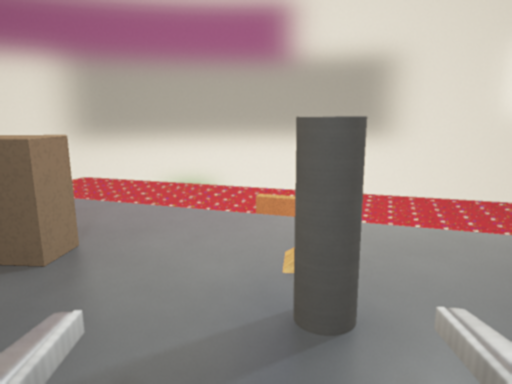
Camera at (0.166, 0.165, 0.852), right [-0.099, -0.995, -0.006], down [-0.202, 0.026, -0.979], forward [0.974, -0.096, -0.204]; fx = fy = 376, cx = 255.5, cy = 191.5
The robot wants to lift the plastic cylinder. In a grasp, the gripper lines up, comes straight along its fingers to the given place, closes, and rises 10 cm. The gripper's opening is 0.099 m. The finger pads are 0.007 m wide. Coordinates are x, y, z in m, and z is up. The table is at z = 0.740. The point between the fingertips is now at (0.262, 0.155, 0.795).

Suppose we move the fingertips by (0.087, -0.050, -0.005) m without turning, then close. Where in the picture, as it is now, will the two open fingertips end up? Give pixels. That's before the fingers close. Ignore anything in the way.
(241, 234) and (430, 232)

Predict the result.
It's held firmly, and lifts cleanly.
